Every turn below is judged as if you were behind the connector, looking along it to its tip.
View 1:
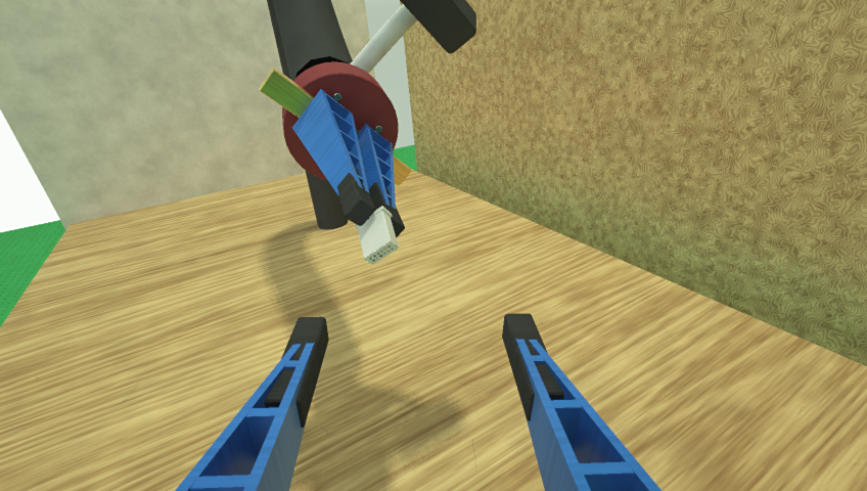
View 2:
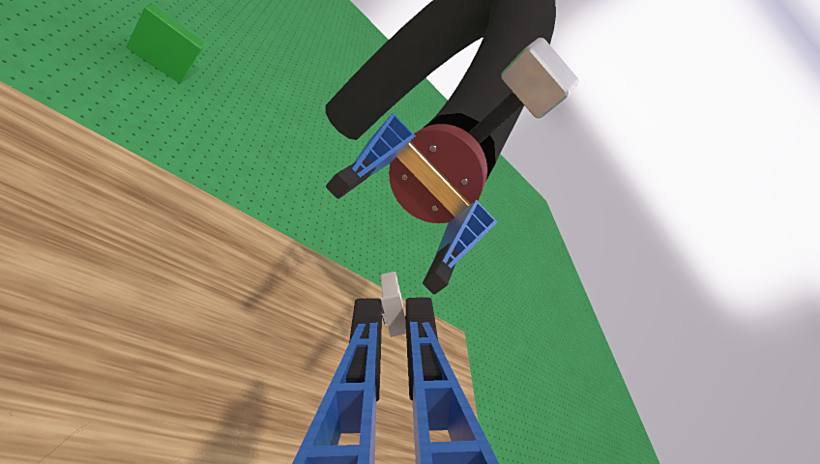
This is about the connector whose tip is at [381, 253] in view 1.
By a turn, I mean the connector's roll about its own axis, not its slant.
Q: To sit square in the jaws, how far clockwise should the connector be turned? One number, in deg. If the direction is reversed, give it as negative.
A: 11
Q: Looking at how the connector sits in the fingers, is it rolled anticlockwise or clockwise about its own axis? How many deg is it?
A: 11° anticlockwise
